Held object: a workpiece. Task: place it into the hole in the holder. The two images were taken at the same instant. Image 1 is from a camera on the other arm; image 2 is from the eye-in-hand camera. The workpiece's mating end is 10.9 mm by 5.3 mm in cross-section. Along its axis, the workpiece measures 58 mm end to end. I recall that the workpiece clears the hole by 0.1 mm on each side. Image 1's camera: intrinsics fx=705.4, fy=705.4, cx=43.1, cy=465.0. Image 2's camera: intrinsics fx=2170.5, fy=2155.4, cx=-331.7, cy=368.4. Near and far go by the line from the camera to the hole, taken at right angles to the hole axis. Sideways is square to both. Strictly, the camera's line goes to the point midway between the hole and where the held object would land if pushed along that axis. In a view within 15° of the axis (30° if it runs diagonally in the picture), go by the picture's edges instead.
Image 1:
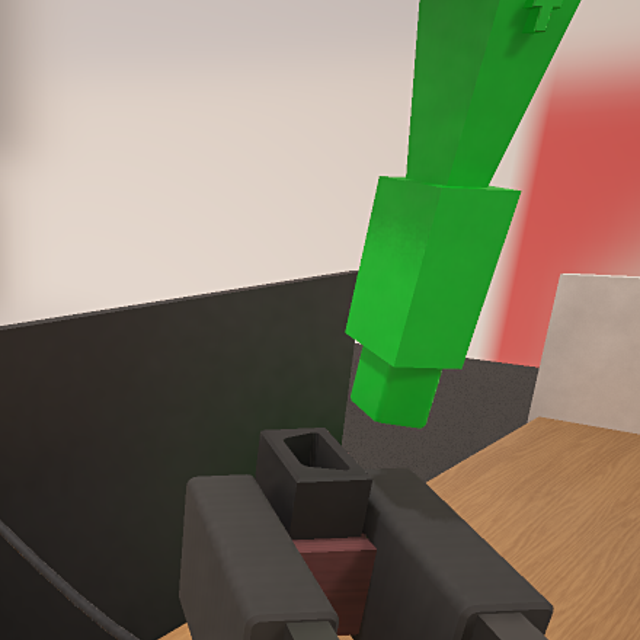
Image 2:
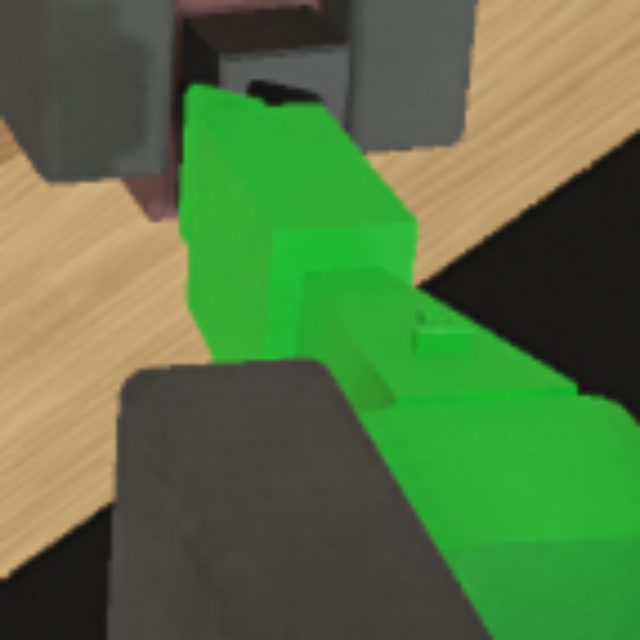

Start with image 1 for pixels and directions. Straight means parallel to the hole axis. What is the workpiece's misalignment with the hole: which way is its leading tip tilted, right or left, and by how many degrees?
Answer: Left, 4 degrees

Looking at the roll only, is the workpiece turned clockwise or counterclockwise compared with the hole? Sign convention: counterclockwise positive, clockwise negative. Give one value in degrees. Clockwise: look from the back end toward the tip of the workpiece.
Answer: -1

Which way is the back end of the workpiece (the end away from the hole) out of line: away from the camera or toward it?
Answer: Away from the camera

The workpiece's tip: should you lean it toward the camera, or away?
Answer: away
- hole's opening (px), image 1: (312, 451)
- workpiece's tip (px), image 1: (382, 410)
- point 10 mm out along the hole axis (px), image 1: (324, 377)
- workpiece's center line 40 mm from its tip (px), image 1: (488, 22)
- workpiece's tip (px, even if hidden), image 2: (221, 157)
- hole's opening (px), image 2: (281, 152)
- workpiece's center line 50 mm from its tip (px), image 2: (491, 586)
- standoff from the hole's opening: 6.6 mm
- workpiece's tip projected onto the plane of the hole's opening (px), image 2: (190, 121)
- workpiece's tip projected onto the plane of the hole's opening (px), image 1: (372, 459)

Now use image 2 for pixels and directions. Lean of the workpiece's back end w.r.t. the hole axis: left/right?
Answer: left

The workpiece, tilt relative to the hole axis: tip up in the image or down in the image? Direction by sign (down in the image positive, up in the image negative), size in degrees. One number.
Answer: -1
